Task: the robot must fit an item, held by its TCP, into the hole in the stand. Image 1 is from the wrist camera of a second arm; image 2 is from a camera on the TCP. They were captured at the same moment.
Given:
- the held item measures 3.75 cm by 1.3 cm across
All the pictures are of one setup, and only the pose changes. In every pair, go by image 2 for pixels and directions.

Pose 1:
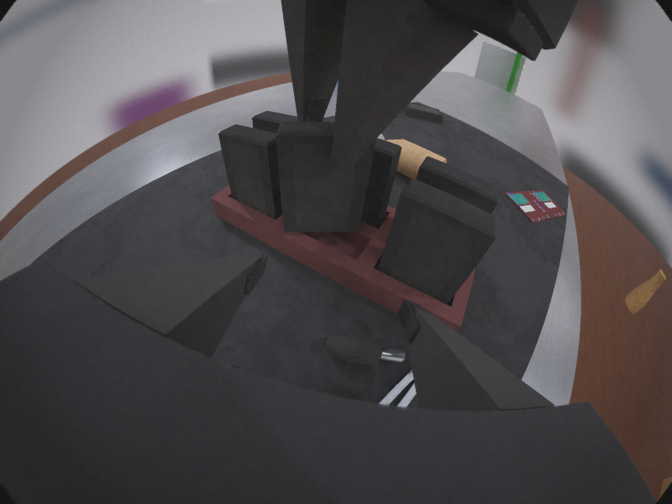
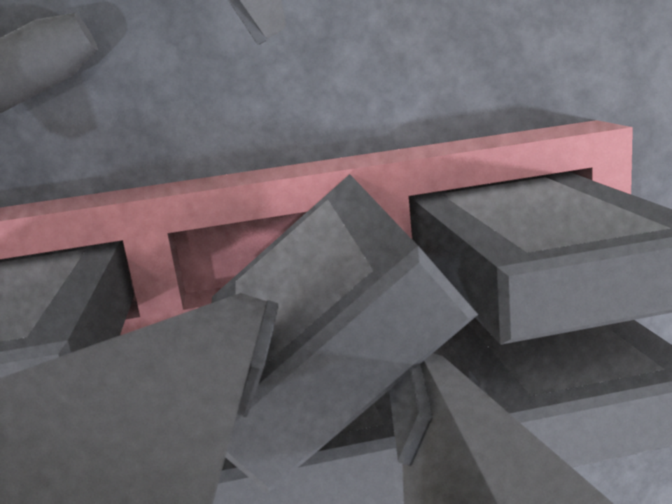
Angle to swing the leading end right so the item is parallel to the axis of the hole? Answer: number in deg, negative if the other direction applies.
-1
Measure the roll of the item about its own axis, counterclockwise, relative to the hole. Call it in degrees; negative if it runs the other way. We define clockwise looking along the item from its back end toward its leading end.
34
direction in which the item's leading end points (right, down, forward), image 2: [-0.15, -0.29, 0.95]

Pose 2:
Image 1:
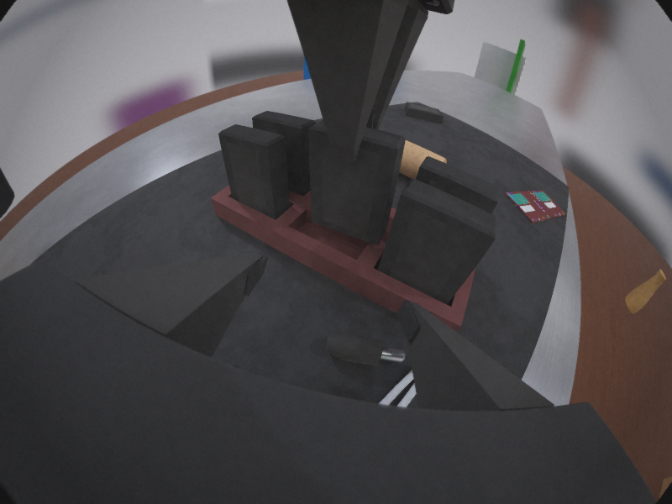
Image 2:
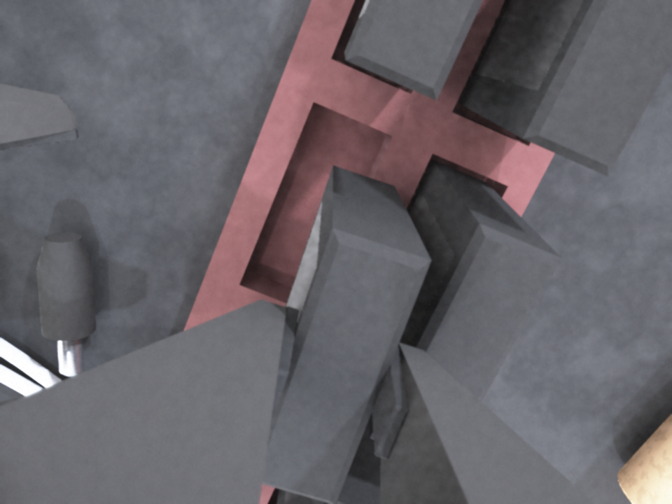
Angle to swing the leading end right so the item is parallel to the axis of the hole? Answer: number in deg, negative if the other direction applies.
1
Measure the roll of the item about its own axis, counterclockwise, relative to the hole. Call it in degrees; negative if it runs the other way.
4
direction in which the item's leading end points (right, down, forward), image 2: [0.00, -0.28, 0.96]
